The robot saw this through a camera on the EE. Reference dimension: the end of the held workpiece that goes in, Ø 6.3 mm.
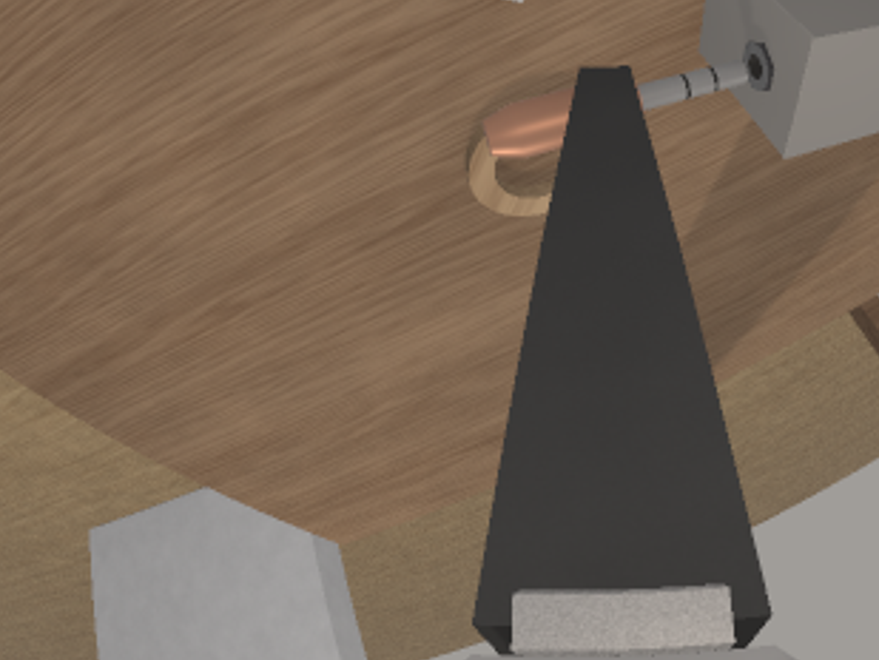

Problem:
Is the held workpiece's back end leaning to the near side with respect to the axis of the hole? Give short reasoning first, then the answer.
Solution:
If it were straight, the held workpiece would be seen about 62° from end-on
It's seen about 66° from end-on
Its back end leans 66 - 62 = 4° to the far side, so its tip points to the near side
Answer: no
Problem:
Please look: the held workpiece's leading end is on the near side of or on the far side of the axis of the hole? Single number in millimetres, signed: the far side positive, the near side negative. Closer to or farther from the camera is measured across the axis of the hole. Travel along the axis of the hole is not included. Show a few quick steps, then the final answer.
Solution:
Tip at (744, 70), hole at (755, 66)
Gap along the axis ≈ 1.9 mm
Pushed straight in, it lands at (751, 69)
Its miss has a component of 4.4 px to the far side
Scale that way ≈ 1.91 px/mm
Offset = 4.4 / 1.91 = 2.3 mm
Answer: 2.3
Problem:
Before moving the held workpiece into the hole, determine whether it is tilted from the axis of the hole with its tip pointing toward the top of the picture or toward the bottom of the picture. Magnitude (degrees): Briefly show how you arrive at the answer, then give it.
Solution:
Tip at (744, 70)
50 mm back along its center line: (554, 120)
If it were straight, that would be at (554, 112)
The difference has a component of 8.5 px toward the bottom of the picture
At about 4.33 px/mm, that's 8.5 / 4.33 = 2.0 mm
Its back end leans asin(2.0 / 50) = 2° that way, so its tip points toward the top of the picture
Answer: 2° up
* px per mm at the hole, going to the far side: 1.9
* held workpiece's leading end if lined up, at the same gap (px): (748, 68)
